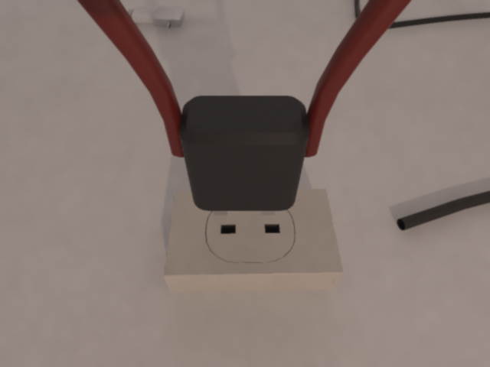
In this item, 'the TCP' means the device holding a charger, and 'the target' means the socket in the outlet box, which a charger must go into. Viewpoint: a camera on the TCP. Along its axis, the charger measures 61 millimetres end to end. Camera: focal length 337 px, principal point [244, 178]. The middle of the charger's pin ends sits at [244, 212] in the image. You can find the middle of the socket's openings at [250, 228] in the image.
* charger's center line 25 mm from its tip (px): [244, 179]
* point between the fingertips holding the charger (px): [244, 152]
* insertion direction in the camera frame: [0.00, 0.61, 0.79]
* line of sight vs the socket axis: 29°
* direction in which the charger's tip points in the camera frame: [0.00, 0.61, 0.79]
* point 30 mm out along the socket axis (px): [251, 194]
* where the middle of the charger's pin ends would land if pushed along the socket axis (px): [244, 227]
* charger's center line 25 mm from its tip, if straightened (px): [244, 179]
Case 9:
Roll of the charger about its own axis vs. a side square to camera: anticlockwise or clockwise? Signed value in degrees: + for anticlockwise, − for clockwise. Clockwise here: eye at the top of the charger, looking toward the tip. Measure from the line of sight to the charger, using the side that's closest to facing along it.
0
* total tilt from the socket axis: 0°
